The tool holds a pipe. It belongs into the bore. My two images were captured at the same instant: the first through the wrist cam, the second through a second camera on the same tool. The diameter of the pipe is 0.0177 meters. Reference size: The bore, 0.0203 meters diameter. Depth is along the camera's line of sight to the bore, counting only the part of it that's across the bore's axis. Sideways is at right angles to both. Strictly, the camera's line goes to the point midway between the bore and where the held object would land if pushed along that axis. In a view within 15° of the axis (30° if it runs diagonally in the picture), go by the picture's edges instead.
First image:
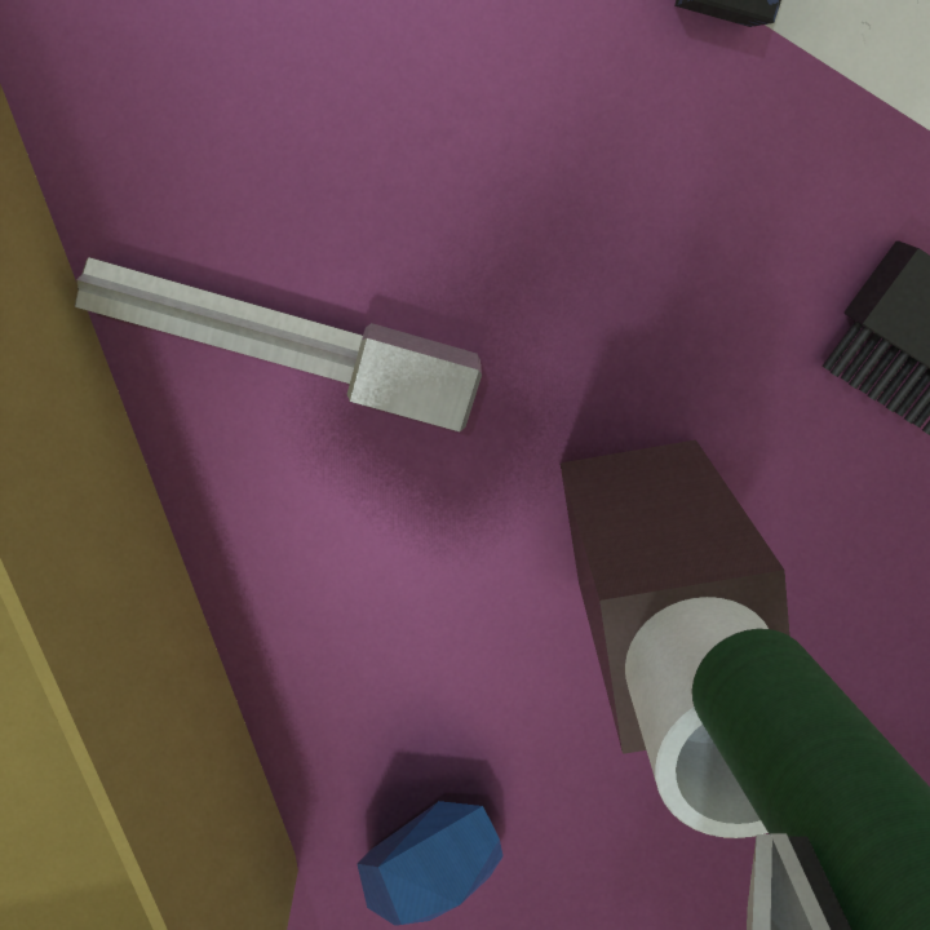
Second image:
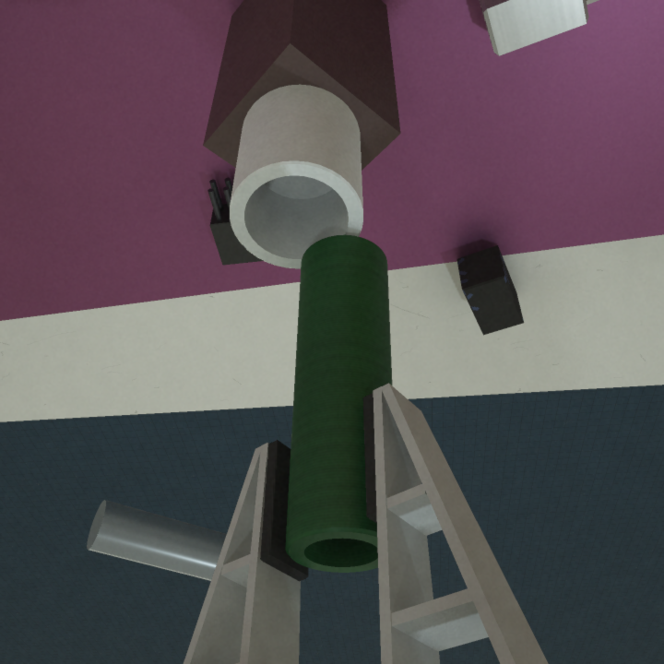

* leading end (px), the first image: (753, 686)
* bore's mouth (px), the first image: (744, 767)
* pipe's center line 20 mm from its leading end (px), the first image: (810, 763)
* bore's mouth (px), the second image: (296, 219)
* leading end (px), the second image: (344, 265)
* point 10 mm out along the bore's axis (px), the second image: (294, 252)
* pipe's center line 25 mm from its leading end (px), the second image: (343, 365)
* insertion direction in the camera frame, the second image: [0.00, -0.72, 0.69]
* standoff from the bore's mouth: 1 mm
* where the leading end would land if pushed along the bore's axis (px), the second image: (344, 262)
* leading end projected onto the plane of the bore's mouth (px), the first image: (751, 682)
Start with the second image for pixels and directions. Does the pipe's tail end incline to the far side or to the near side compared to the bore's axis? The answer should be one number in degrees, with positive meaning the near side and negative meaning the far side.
-6
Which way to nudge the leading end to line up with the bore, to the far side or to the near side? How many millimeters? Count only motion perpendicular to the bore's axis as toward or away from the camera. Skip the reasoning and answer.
11 mm to the near side
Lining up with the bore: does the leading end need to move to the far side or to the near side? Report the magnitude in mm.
11 mm to the near side
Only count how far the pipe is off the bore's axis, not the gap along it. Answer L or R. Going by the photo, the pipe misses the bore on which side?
R
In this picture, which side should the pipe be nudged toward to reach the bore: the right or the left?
It should be nudged toward the left.
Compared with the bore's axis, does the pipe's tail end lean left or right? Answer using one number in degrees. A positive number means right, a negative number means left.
-1
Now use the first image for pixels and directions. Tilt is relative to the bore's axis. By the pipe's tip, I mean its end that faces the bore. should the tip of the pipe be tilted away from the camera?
no
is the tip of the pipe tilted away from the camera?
yes
